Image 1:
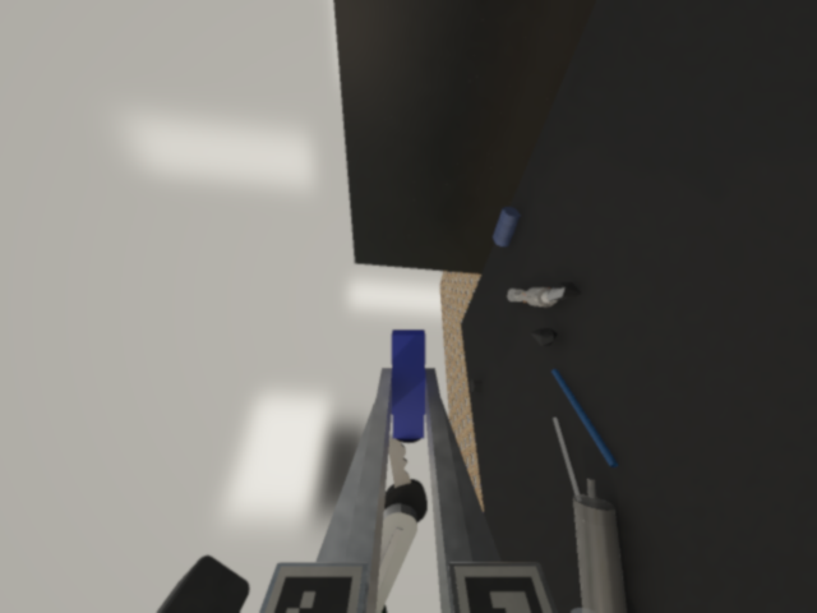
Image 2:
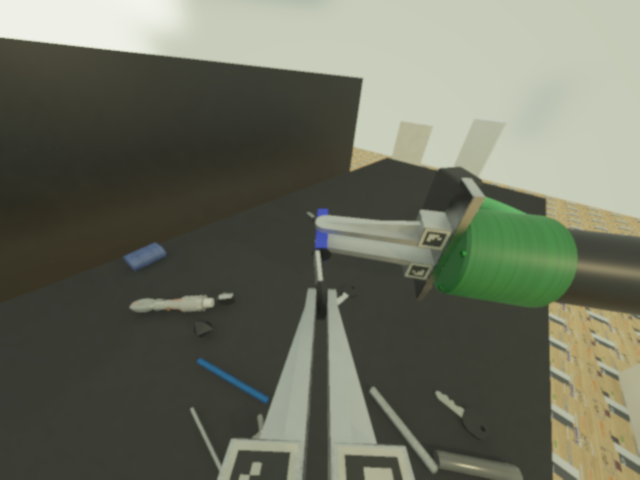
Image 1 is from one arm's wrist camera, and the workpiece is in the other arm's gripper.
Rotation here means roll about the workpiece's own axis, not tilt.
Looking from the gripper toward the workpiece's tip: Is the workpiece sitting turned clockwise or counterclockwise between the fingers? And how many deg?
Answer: 13 deg clockwise
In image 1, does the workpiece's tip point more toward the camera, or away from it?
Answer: toward
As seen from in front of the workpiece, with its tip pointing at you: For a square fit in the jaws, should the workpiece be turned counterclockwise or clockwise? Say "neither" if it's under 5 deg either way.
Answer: clockwise
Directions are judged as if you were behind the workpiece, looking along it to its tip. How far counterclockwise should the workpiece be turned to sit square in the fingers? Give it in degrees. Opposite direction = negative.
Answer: 13
